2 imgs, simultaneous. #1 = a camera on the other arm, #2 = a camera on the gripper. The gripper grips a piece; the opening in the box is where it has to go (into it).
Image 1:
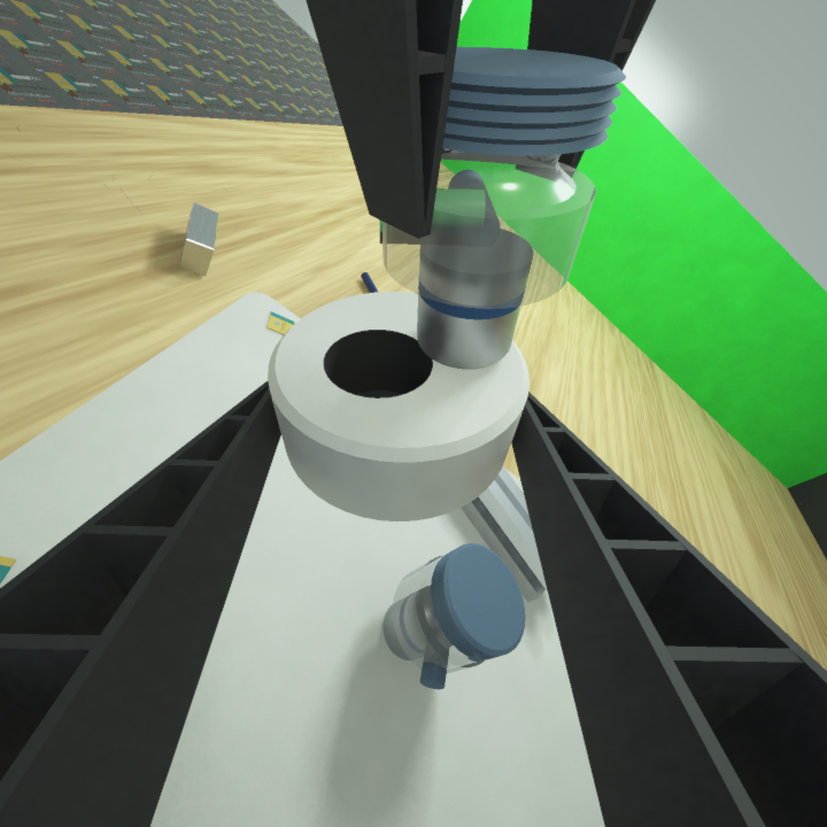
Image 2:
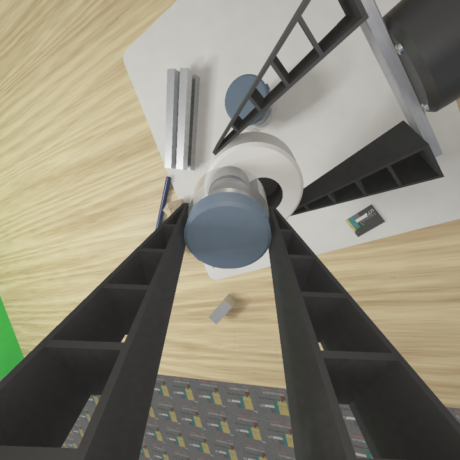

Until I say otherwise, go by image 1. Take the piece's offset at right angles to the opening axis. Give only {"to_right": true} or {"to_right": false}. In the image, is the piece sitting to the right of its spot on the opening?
{"to_right": true}
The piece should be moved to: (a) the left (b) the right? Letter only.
a
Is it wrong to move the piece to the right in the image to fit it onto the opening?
Yes
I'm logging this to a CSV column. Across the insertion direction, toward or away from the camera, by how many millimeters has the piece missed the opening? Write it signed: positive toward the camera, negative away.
-12
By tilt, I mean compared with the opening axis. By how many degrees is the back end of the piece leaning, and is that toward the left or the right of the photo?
2°, toward the left.
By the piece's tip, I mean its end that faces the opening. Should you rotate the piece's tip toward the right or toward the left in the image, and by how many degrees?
Toward the left, 2°
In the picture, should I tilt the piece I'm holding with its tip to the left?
Yes
